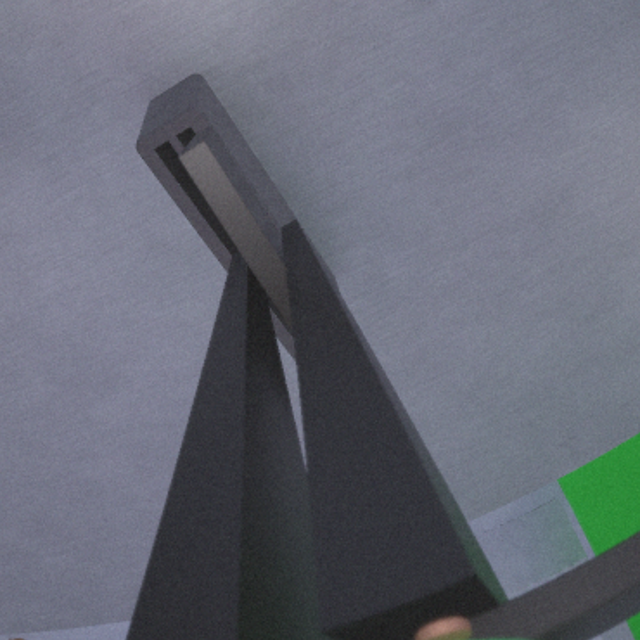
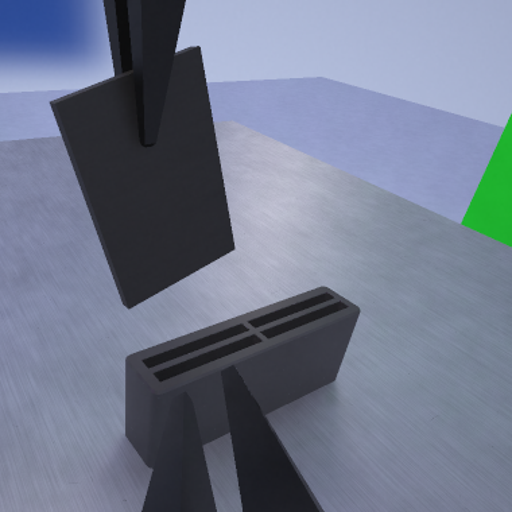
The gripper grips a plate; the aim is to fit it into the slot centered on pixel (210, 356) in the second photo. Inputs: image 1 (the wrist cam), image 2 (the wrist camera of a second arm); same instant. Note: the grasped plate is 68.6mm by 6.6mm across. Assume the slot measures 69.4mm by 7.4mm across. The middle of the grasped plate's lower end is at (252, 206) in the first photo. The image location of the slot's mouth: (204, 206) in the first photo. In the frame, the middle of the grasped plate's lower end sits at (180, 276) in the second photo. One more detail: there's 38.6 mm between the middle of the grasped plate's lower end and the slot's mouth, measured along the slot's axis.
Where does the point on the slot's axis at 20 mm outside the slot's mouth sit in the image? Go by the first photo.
(204, 227)

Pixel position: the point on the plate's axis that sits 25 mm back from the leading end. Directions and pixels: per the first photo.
(256, 218)

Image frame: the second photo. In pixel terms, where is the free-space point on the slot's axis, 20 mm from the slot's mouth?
(214, 326)

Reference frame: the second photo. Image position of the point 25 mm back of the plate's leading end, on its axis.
(170, 234)

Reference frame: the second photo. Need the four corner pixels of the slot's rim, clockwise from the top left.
(152, 372), (254, 333), (262, 340), (160, 381)

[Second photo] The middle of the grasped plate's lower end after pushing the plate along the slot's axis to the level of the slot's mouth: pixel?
(175, 333)

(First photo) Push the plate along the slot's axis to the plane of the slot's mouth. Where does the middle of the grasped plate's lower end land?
(246, 167)

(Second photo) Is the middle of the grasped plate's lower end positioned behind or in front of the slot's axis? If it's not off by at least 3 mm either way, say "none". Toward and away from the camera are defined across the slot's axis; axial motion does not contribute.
Behind

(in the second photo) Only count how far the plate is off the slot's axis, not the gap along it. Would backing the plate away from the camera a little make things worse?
Yes

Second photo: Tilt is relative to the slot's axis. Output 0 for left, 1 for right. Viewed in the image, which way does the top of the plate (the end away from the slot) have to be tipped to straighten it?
1

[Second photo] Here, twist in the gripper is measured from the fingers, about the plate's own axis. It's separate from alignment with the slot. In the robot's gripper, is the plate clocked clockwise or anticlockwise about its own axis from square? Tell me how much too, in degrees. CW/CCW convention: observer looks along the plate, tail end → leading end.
1° anticlockwise

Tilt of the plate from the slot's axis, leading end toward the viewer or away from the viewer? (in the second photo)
Away
